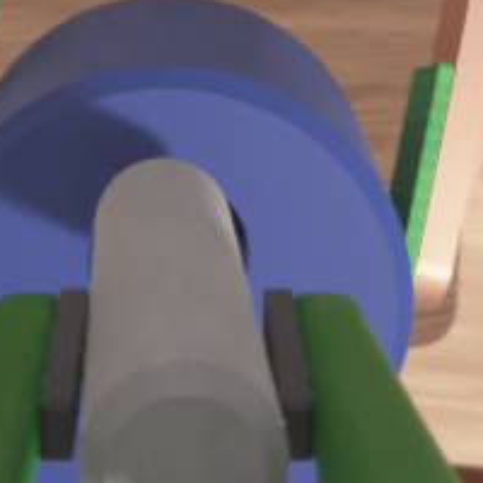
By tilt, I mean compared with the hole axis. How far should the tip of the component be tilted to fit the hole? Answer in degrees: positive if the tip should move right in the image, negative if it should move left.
+2°

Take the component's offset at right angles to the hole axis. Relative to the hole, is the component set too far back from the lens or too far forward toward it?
Too far forward toward the lens, 6.2 mm.

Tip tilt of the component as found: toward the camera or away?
As found, the tip is tilted 5° away from the camera.

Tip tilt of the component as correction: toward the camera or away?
As correction, the tip should be tilted 5° toward the camera.

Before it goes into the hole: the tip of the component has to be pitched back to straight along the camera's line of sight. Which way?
Toward the lens

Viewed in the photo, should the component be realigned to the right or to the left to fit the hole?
Right

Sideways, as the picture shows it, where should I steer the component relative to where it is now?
Further right
